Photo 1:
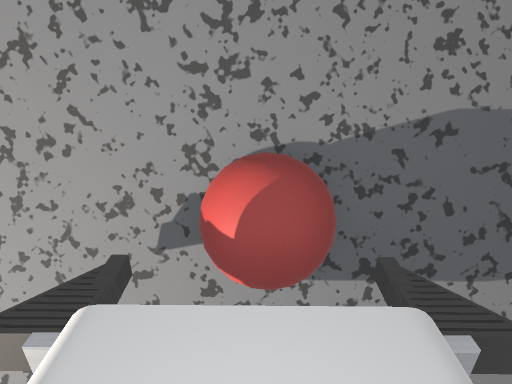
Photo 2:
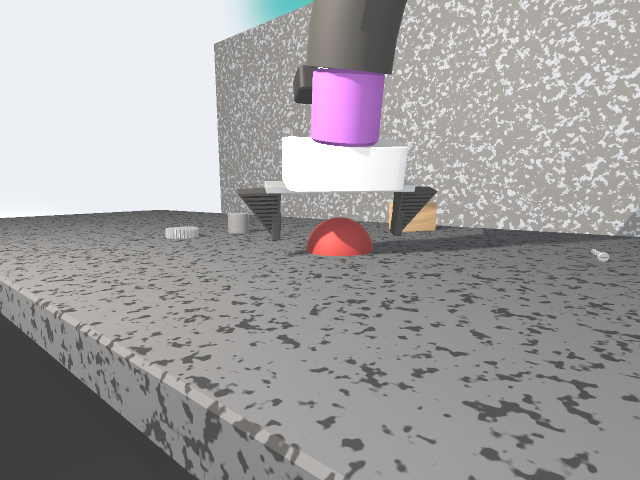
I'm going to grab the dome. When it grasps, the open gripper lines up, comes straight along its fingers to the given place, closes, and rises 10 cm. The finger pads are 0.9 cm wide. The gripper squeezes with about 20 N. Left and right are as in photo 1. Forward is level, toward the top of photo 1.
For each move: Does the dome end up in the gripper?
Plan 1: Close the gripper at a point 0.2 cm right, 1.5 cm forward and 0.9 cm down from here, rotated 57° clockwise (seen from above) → Yes
